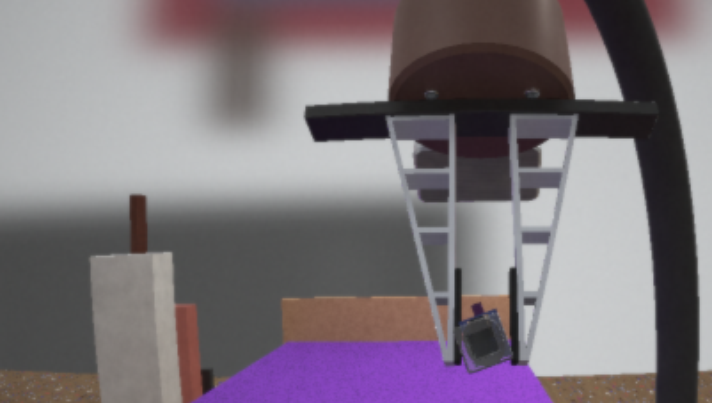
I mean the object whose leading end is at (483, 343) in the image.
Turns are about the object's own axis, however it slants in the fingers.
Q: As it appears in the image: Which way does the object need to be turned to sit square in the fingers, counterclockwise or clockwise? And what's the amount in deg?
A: 20° clockwise
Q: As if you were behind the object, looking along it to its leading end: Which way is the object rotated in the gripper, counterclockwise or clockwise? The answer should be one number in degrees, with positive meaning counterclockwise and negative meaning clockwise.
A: -20
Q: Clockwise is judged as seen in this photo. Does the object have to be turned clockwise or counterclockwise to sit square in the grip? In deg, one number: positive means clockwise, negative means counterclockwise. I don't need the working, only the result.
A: 20
